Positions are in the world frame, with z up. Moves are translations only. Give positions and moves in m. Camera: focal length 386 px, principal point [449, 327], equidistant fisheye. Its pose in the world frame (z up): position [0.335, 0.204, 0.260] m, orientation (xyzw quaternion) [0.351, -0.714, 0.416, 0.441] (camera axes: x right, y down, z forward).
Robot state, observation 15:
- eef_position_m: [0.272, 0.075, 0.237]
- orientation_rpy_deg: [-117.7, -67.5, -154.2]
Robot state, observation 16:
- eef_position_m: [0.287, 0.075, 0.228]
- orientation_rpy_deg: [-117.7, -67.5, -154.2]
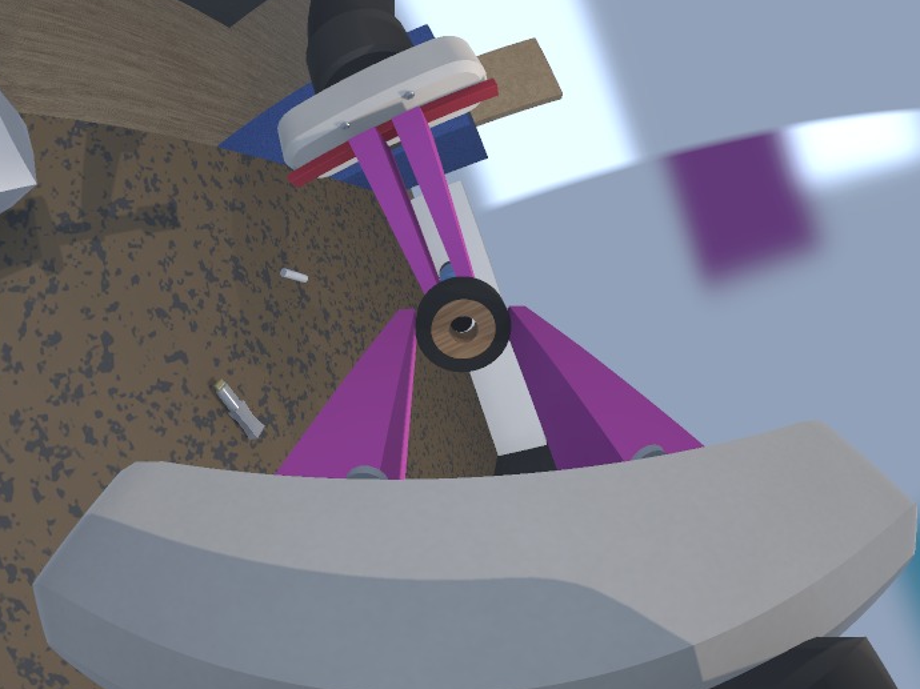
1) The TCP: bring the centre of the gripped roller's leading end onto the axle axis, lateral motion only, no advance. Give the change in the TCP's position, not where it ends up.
[-0.002, 0.000, -0.001]
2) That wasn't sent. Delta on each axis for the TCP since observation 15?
[0.015, 0.000, -0.009]
